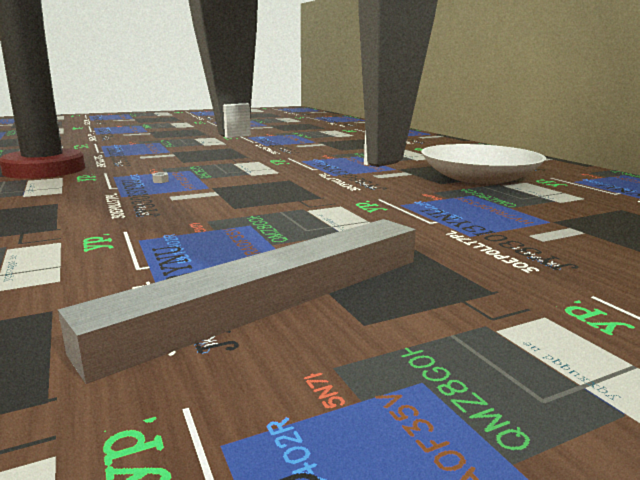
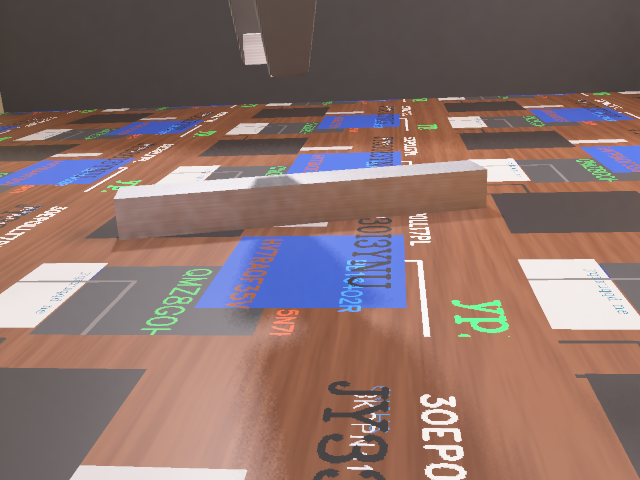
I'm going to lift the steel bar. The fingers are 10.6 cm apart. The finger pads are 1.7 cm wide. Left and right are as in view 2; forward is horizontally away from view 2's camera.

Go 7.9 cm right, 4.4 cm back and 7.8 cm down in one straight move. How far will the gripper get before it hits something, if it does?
About 9.7 cm
